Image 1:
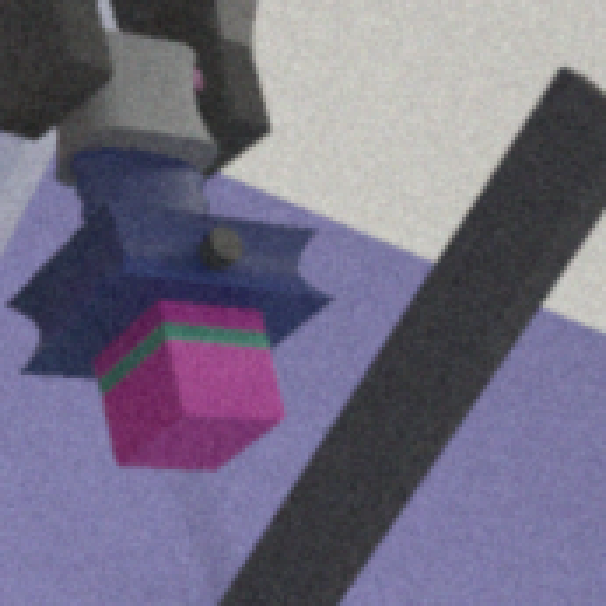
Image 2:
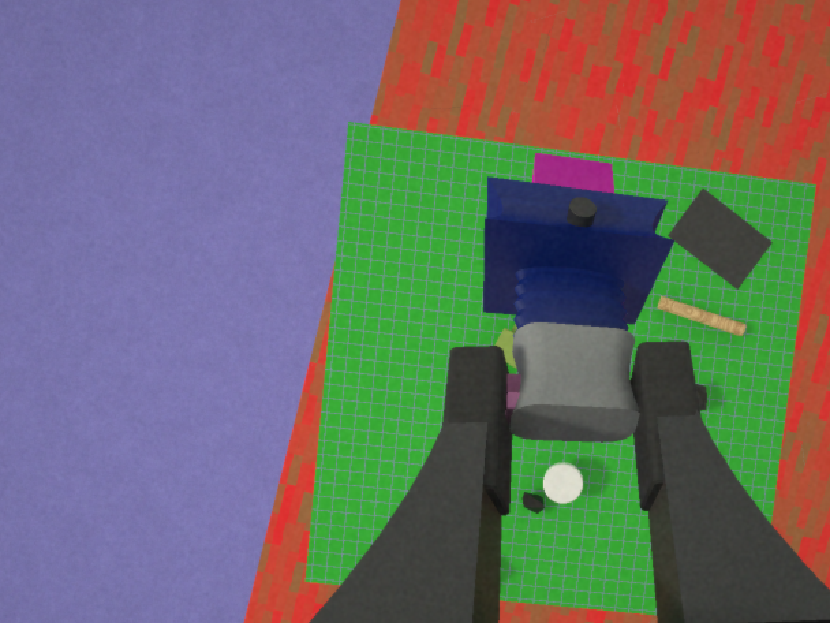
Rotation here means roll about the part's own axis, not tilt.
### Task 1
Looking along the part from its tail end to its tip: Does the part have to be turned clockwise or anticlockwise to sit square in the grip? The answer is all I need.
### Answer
anticlockwise
